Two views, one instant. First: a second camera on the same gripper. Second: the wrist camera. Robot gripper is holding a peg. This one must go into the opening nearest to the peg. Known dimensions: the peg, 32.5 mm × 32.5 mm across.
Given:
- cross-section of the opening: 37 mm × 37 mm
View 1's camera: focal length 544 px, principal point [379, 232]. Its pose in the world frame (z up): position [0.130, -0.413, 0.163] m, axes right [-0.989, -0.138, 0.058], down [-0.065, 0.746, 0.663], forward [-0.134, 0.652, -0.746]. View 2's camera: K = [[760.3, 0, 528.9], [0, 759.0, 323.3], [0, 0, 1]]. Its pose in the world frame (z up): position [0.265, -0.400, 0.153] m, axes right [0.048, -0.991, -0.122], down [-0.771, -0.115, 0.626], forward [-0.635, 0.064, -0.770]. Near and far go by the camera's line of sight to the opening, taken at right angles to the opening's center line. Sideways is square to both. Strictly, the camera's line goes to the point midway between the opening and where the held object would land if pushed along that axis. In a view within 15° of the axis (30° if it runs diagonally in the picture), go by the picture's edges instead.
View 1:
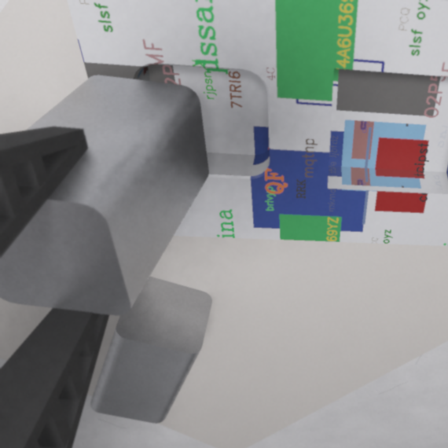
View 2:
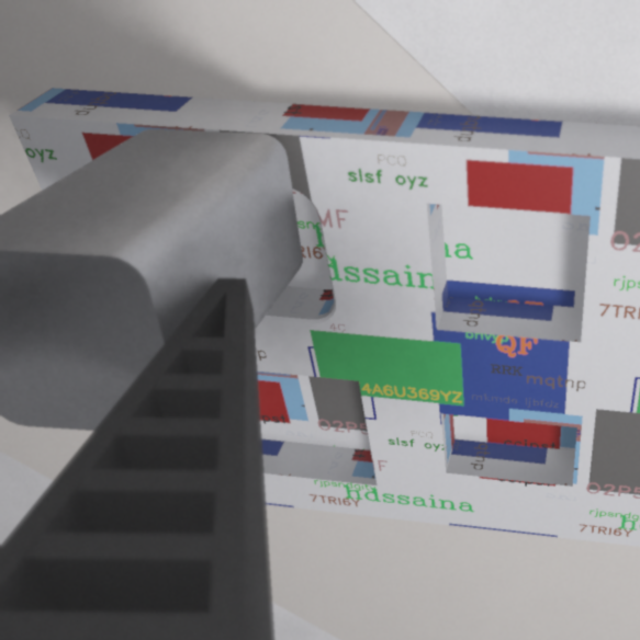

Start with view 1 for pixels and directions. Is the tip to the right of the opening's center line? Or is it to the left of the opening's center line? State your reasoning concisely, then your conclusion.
Tip at [150, 132], opening at [206, 125]
Gap along the axis ≈ 4.0 mm
Pushed straight in, it lands at [153, 125]
Its miss has a component of 48.9 px to the left
Scale that way ≈ 3.58 px/mm
Offset = 48.9 / 3.58 = 13.7 mm
=> left
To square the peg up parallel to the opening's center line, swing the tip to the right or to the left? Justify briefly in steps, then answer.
Tip at [150, 132]
50 mm back along its center line: [61, 239]
If it were straight, that would be at [94, 247]
The difference has a component of 34.6 px to the left
At about 4.96 px/mm, that's 34.6 / 4.96 = 7.0 mm
Its rear end leans asin(7.0 / 50) = 8° that way, so its tip points to the right
=> left
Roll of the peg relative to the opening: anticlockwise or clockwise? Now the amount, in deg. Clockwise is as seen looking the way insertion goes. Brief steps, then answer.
Across its tip, its midline runs from [95, 125] to [204, 138]
Matched to the opening, that would run from [95, 125] to [205, 139]
So it's rolled about 1° anticlockwise
=> anticlockwise, 1°
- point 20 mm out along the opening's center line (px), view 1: [193, 163]
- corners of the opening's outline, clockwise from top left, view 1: [131, 63], [266, 73], [270, 178], [153, 172]
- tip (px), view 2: [221, 205]
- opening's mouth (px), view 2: [248, 255]
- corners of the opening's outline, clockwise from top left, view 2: [149, 178], [312, 190], [337, 323], [193, 310]
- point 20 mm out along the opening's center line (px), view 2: [210, 307]
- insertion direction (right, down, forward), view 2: [0.12, -0.63, 0.77]
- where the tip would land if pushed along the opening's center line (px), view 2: [229, 196]
